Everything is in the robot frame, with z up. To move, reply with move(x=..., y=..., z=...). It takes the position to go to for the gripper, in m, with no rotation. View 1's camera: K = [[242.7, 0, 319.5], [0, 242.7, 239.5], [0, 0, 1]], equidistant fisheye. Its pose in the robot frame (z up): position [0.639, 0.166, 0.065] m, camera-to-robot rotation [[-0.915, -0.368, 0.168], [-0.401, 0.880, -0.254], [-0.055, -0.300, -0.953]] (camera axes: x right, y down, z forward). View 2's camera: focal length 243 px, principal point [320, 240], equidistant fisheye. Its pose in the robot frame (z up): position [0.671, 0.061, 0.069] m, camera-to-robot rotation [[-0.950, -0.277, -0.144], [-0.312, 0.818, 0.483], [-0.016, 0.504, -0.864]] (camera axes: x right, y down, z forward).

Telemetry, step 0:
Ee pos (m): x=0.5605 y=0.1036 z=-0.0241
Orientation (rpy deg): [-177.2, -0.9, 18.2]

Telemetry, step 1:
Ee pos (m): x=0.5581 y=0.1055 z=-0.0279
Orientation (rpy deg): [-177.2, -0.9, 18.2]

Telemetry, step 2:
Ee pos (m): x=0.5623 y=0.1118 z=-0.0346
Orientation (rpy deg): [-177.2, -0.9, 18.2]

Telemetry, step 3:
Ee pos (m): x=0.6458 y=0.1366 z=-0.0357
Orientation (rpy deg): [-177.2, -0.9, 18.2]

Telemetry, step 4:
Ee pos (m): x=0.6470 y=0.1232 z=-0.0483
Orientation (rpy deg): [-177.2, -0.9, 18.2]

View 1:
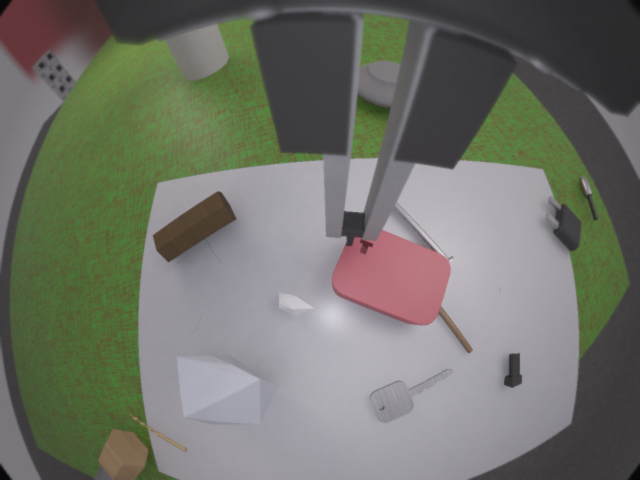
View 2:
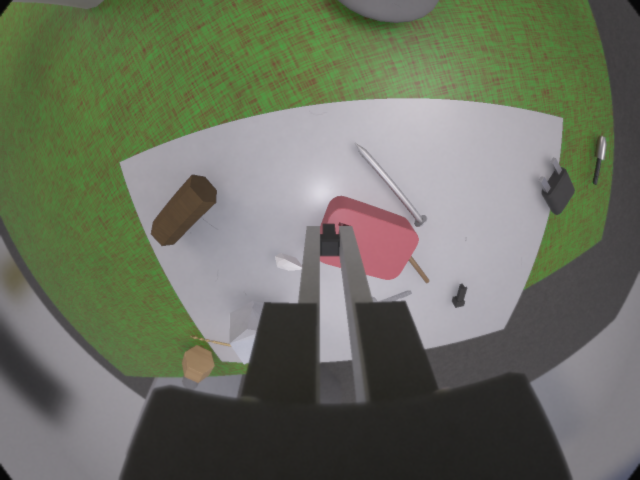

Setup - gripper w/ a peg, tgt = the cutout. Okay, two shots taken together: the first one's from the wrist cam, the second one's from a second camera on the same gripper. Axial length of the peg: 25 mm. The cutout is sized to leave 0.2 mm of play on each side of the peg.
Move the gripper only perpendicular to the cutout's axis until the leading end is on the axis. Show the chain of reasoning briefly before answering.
Now at x=0.6470 y=0.1232 z=-0.0483
Move by x=-0.0095 y=-0.0006 z=0.0000
x: 0.6470 - 0.0095 = 0.6375
y: 0.1232 - 0.0006 = 0.1226
z: -0.0483 + 0.0000 = -0.0483
=> move(x=0.6375, y=0.1226, z=-0.0483)

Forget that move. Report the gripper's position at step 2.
x=0.5623 y=0.1118 z=-0.0346
